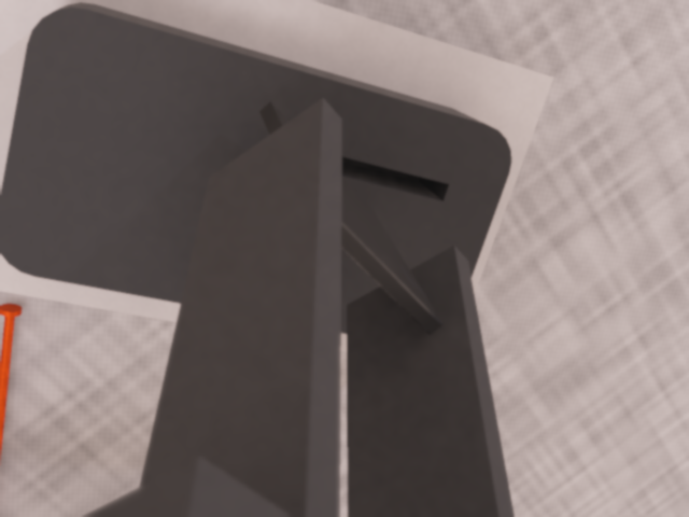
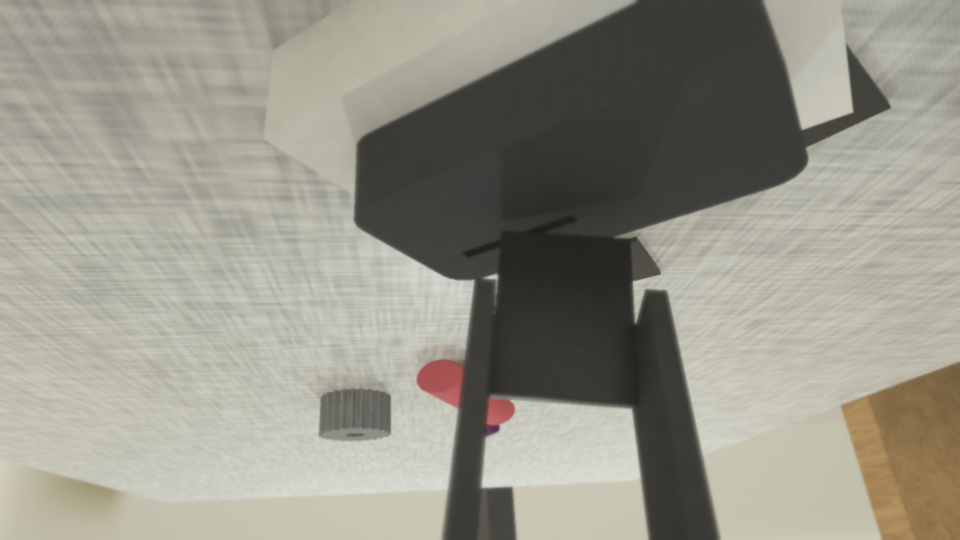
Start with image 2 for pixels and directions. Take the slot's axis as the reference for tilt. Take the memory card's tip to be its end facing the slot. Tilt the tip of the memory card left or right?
Left
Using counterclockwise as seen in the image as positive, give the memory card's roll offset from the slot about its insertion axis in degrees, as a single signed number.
-32
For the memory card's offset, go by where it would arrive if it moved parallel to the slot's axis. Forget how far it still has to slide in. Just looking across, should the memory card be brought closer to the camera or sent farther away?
farther away
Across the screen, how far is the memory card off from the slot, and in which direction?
9.0 mm to the right
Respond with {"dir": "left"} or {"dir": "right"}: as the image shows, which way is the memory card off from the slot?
{"dir": "right"}
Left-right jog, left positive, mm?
9.0 mm
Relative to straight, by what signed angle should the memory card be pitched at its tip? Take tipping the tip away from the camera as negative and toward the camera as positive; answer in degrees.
+6°
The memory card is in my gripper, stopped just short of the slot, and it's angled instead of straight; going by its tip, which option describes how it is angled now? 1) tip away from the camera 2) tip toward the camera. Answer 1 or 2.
1
